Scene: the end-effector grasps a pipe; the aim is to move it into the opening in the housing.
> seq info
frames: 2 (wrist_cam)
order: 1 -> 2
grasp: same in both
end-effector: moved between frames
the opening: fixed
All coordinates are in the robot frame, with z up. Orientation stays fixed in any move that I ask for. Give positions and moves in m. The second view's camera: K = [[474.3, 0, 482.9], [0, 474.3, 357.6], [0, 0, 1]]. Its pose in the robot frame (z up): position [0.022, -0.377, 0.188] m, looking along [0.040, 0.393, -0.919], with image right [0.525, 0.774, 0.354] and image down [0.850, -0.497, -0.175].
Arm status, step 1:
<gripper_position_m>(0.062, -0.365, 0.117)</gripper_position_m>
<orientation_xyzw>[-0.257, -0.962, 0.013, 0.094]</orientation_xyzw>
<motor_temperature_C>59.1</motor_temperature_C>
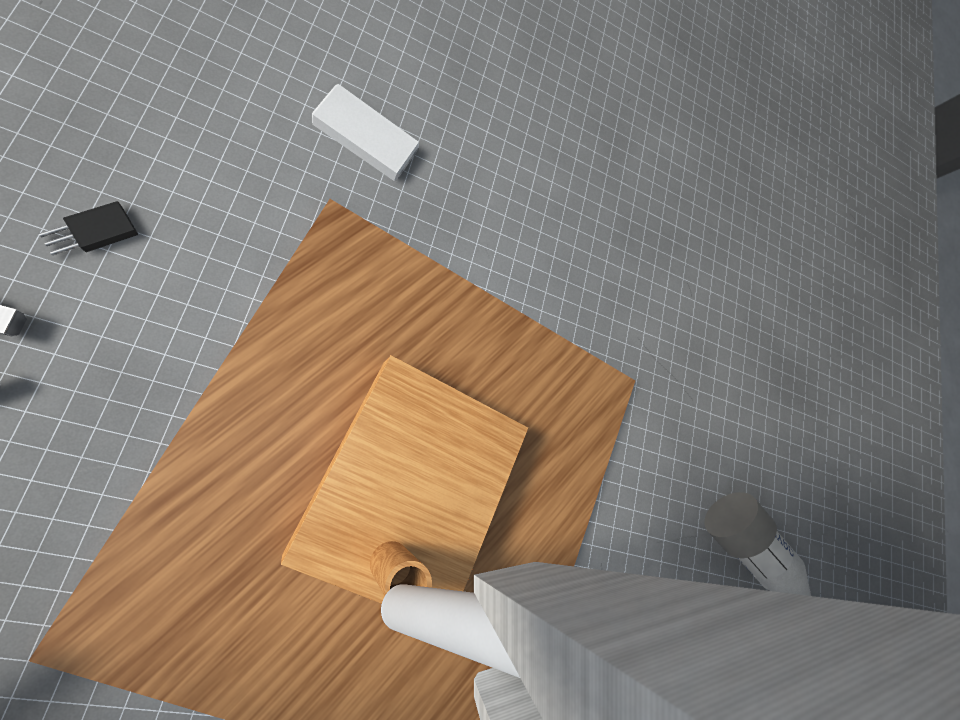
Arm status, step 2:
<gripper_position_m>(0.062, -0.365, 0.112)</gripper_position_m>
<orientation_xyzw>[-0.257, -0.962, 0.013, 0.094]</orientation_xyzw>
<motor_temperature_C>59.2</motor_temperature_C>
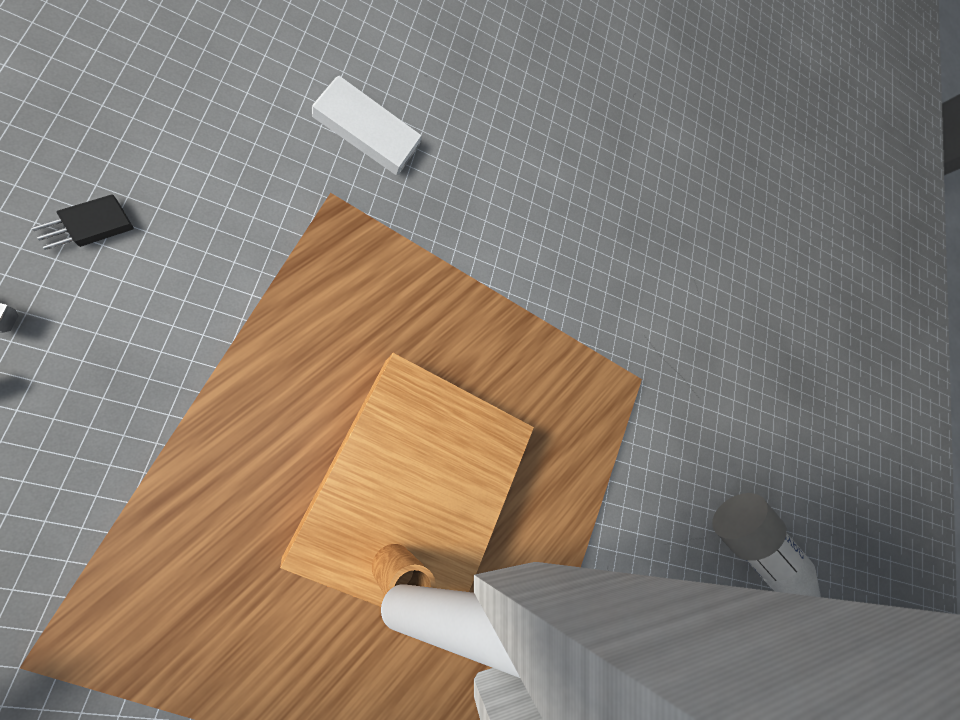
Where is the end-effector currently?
(0.062, -0.365, 0.112)
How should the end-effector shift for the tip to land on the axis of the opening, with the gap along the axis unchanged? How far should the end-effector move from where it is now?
(0.002, 0.005, 0.000)
